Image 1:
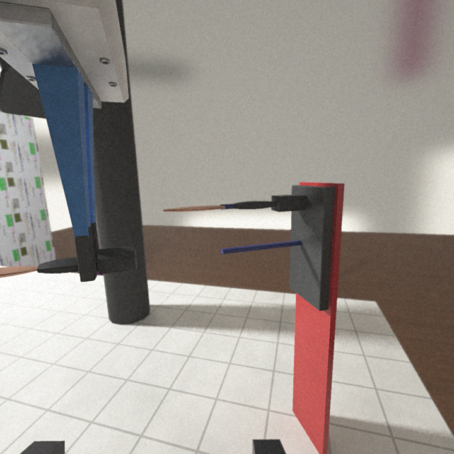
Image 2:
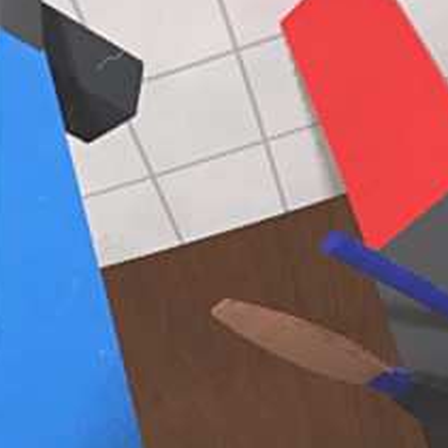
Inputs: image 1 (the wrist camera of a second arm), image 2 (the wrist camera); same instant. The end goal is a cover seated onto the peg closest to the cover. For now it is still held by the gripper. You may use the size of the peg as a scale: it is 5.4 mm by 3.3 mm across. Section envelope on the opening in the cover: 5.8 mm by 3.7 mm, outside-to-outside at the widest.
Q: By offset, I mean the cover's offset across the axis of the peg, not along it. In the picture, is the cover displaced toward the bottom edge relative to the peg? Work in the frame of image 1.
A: No
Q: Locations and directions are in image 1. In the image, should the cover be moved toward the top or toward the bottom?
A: Bottom
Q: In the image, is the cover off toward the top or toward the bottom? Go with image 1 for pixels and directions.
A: Top
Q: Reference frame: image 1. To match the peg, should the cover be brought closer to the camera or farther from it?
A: Closer
